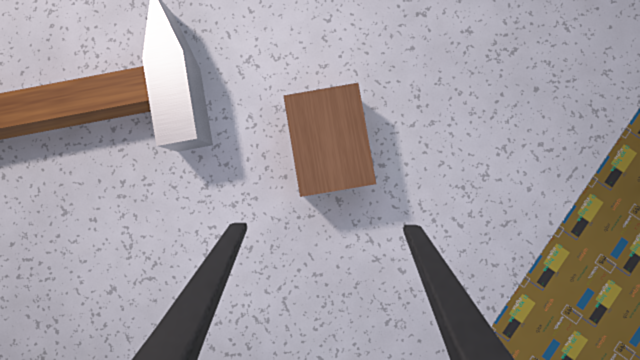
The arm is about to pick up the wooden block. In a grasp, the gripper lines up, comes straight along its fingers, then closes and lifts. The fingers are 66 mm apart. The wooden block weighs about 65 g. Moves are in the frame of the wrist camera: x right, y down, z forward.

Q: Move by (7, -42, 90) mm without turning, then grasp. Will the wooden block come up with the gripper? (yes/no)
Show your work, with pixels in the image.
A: Open fingertips: (287, 149) and (377, 149)
Their height above the table: 16 mm
Way in: clear.
The fingers overlap it by 15 mm from their tips.
Width at the pads: 55 mm
Once gripped, the pads press on it about 10° from head-on.
Weight: about 65 g
Center of mass: (329, 142)
The pads can hold that.
Answer: yes

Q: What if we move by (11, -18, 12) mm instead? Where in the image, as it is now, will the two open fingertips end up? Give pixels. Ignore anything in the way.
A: (277, 183) and (420, 184)

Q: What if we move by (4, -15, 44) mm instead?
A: (273, 187) and (387, 188)

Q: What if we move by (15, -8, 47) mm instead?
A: (293, 200) and (406, 201)

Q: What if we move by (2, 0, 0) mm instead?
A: (251, 226) and (407, 227)
